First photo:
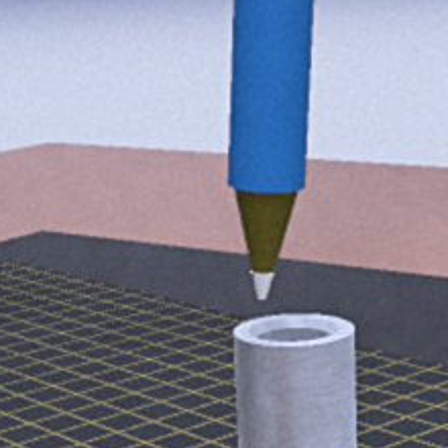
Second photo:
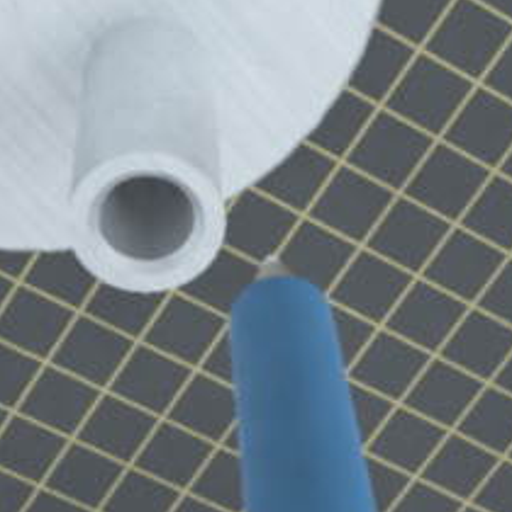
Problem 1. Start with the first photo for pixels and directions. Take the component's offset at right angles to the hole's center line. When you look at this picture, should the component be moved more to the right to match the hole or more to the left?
right
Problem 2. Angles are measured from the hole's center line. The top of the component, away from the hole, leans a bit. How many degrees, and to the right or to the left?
4° to the right
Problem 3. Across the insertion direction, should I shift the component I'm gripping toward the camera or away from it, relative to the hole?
I should shift it away from the camera.
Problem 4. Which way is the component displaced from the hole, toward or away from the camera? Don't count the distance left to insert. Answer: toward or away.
toward
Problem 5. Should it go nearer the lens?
No
